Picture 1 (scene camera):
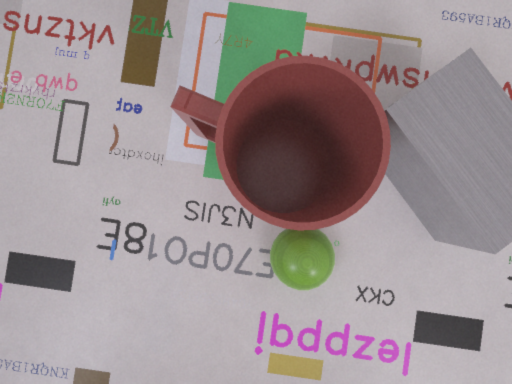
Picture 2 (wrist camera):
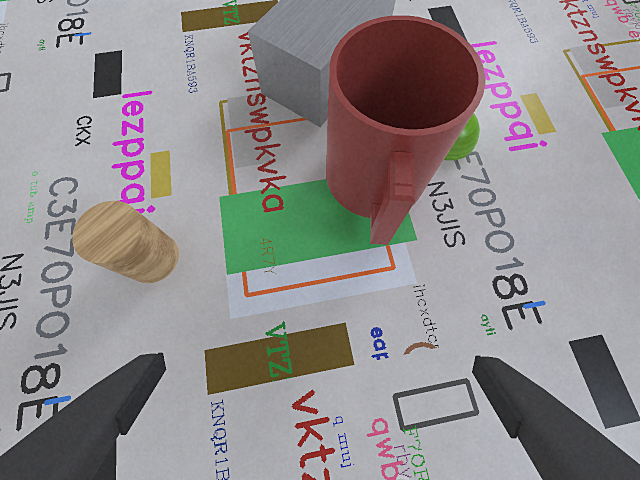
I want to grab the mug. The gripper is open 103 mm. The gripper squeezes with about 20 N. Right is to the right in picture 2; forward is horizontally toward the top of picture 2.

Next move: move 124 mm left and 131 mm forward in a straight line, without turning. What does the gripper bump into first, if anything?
Nothing
